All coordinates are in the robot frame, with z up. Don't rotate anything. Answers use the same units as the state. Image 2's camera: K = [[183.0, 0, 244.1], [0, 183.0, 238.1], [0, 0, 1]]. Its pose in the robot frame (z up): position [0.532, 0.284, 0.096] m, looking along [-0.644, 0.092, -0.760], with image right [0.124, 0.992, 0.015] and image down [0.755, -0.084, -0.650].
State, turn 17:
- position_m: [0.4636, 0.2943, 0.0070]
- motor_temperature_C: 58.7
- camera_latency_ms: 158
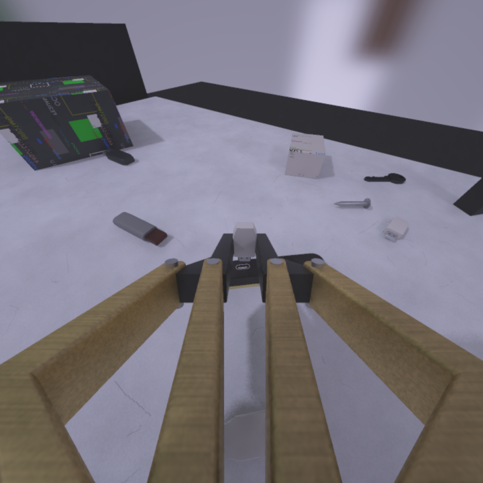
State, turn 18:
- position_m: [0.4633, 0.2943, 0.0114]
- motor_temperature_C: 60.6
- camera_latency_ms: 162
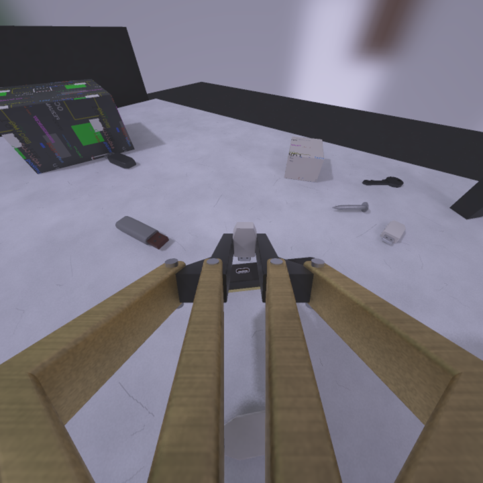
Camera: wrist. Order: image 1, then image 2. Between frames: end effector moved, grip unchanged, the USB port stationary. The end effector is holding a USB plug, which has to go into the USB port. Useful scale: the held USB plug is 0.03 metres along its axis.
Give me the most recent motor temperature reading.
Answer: 60.6 C
